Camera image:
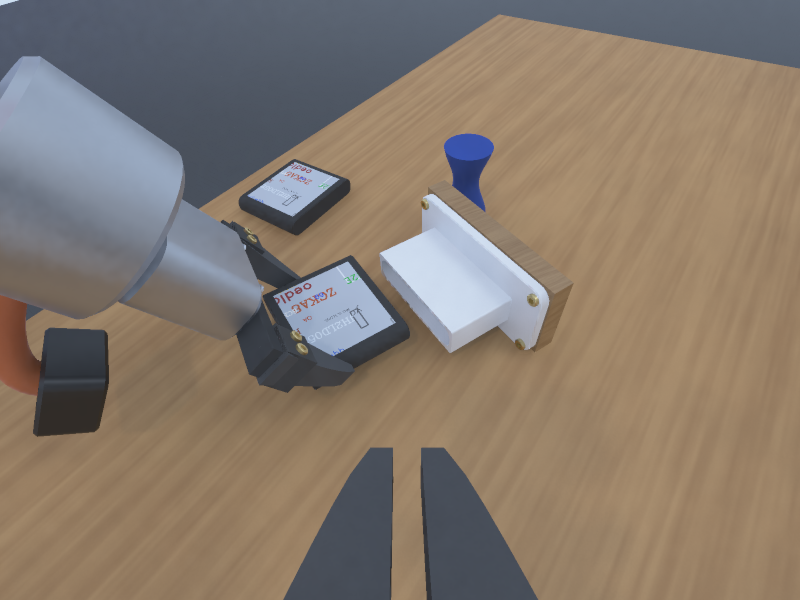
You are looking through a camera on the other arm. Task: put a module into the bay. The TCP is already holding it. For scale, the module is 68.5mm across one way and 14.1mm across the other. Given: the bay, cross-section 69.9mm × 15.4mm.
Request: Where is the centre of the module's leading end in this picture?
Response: x=378, y=294
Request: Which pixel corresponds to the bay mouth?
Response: x=413, y=300
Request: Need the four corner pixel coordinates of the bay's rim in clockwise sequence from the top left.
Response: x=381, y=256, x=449, y=332, x=448, y=349, x=383, y=273
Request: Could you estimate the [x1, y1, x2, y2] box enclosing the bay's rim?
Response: [381, 256, 449, 349]
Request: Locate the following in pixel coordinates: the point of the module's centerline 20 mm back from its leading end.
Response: x=348, y=309
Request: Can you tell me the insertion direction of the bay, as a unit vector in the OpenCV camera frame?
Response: [0.84, -0.43, 0.32]
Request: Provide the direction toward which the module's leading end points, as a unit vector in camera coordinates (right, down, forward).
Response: [0.84, -0.43, 0.32]
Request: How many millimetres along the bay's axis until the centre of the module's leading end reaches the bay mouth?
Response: 14 mm
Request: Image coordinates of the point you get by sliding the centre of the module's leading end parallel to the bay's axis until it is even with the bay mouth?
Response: x=398, y=284
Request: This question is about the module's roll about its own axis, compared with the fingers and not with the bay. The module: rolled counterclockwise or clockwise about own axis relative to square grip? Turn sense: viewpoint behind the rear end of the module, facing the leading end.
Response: clockwise
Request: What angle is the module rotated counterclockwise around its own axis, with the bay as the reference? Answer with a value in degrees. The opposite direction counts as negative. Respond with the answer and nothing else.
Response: -3
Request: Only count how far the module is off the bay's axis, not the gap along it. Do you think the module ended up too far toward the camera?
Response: No
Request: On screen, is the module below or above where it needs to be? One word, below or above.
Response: above
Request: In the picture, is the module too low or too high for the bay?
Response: It's too high in the picture.
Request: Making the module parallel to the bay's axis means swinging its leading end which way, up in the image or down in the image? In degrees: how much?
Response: 0 degrees
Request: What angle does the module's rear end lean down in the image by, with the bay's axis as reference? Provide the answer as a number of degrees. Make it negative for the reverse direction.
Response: 0
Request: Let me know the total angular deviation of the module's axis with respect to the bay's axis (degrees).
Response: 0
